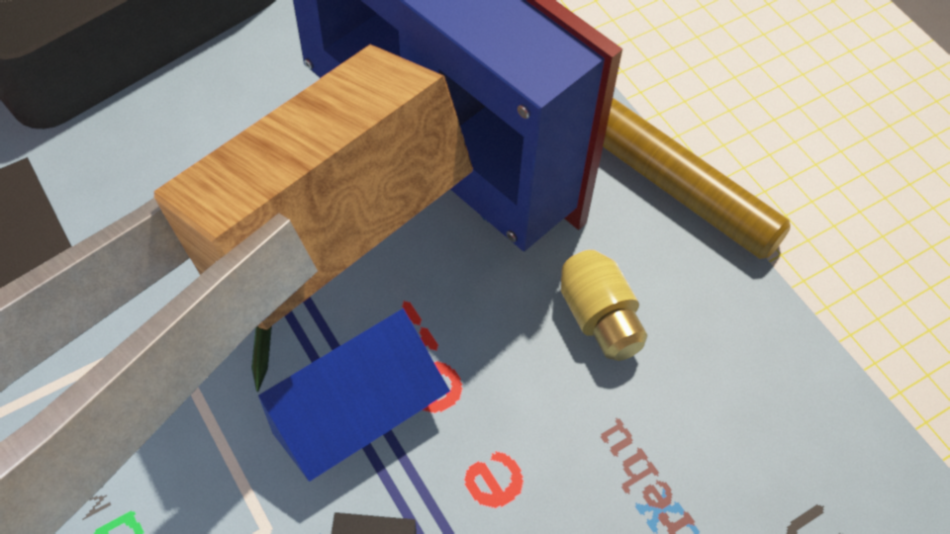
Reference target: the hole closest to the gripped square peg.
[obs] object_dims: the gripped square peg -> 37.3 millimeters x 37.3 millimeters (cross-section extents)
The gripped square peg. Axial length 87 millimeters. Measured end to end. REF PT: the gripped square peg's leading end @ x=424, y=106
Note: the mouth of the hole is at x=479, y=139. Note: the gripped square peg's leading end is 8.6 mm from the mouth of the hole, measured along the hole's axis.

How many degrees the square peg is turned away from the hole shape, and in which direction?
22° counterclockwise
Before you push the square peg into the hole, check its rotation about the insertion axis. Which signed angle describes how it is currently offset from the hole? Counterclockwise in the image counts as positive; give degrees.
+22°
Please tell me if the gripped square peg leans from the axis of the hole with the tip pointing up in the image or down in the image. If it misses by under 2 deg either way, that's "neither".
neither
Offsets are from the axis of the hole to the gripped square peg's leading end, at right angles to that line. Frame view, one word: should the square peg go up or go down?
down
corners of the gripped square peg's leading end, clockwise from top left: x=376, y=47, x=444, y=76, x=472, y=165, x=406, y=132
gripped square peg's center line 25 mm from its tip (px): x=365, y=148
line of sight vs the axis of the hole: 64 deg
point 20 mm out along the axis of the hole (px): x=435, y=173
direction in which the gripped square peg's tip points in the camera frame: [0.72, -0.59, 0.37]
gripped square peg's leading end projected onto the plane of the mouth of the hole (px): x=443, y=92
